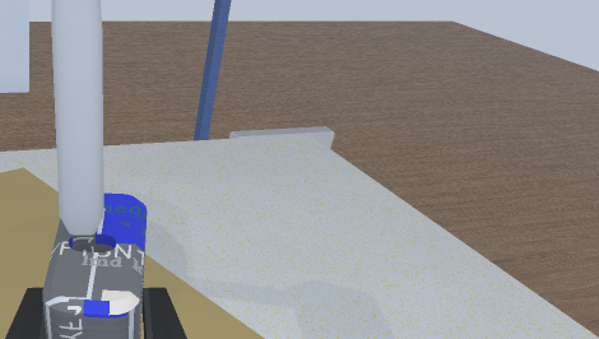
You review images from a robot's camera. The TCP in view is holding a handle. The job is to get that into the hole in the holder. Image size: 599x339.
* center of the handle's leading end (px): x=82, y=232
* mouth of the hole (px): x=92, y=242
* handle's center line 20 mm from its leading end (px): x=79, y=141
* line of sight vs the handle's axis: 70°
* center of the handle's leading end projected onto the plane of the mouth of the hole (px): x=82, y=244
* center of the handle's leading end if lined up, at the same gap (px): x=92, y=231
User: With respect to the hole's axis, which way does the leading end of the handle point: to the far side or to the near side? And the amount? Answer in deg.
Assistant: 17° to the near side
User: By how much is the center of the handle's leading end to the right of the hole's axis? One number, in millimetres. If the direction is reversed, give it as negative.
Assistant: -2.2
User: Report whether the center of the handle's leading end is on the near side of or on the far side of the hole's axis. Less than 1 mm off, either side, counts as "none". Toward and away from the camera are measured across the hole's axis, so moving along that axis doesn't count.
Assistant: none
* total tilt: 17°
